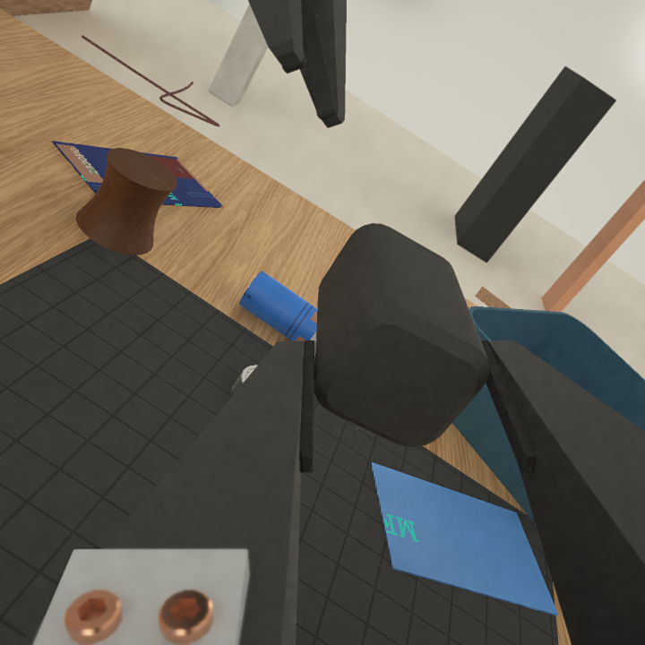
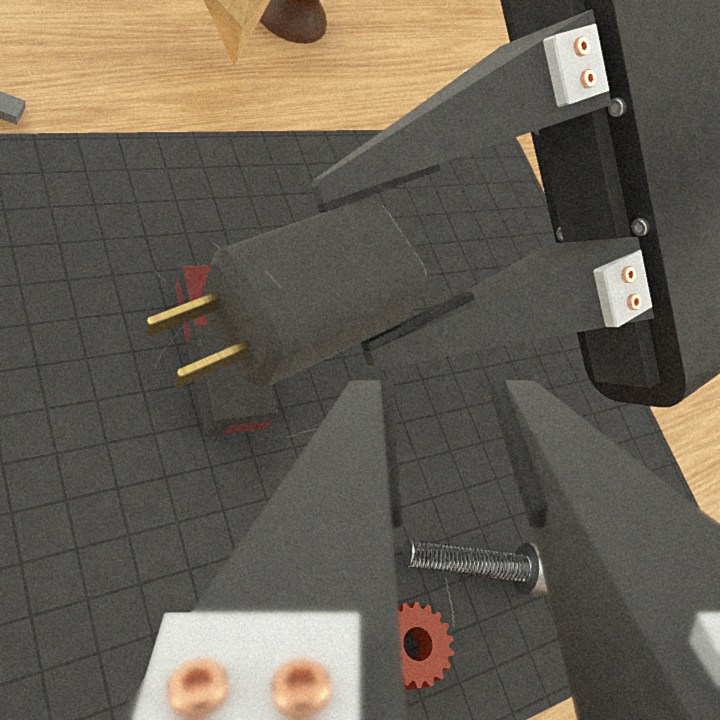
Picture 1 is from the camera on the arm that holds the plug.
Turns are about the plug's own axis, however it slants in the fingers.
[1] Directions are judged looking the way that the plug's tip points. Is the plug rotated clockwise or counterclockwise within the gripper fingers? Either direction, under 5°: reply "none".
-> clockwise

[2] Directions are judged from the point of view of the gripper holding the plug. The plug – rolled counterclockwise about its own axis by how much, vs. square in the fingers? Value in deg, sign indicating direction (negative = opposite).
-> -30

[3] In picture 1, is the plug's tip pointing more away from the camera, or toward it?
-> away
